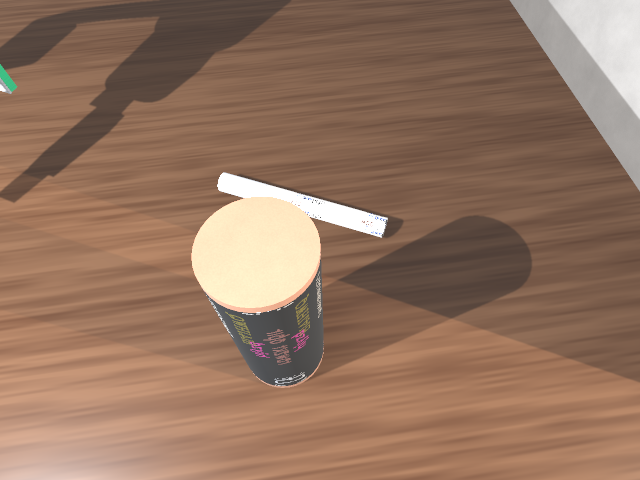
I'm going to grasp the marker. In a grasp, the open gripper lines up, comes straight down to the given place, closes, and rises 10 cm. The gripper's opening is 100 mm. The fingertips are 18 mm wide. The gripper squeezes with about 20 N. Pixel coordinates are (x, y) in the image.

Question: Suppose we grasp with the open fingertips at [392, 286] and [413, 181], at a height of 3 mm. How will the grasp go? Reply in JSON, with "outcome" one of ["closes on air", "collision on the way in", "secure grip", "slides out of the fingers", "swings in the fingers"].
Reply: {"outcome": "closes on air"}
